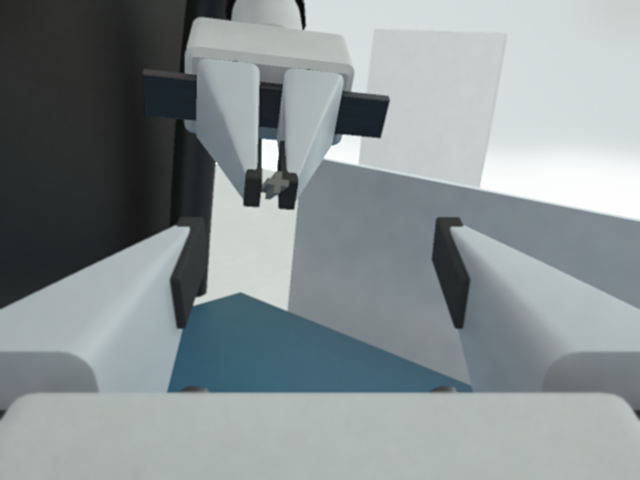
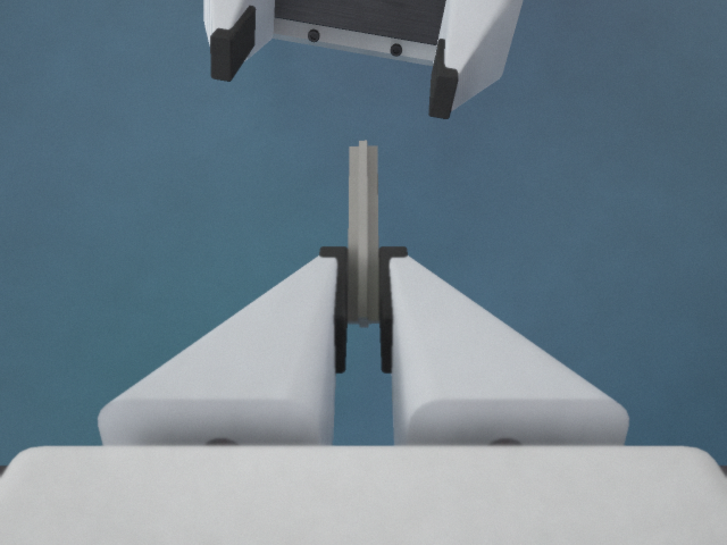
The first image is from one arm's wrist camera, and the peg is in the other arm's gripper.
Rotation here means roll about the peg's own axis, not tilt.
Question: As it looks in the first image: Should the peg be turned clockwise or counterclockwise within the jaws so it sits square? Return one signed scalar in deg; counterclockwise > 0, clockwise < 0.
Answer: 3
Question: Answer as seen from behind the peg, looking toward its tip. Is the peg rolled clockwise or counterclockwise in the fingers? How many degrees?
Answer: 3 degrees counterclockwise
